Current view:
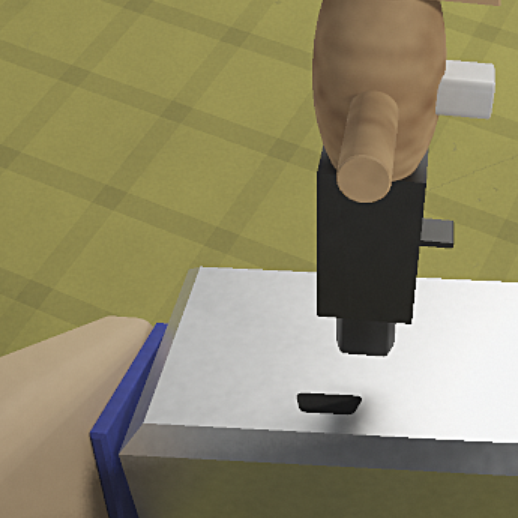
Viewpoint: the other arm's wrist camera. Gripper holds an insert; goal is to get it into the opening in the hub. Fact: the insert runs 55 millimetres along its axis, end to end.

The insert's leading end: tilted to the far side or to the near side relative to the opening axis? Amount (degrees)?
1 degree to the far side
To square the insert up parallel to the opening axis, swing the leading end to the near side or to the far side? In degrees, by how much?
1 degree to the near side
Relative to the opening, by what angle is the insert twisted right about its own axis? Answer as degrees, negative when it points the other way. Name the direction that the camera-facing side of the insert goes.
0
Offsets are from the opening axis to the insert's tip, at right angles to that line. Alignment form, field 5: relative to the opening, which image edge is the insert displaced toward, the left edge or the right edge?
Right edge
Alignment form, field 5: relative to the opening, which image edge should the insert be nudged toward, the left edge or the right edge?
Left edge
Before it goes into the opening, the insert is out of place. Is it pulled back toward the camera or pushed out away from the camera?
Pushed out
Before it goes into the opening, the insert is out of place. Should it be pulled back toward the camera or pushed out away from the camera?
Pulled back
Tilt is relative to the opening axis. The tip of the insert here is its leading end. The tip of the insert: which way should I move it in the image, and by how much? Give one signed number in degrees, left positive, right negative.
-3°
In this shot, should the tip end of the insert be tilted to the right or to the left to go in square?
It should be tilted to the right.
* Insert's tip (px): x=364, y=348
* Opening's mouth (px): x=328, y=403
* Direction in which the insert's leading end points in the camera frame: [-0.07, 0.70, 0.71]
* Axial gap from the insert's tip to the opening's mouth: 3.1 mm
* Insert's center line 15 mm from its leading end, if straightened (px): x=362, y=180
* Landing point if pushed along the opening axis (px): x=364, y=377
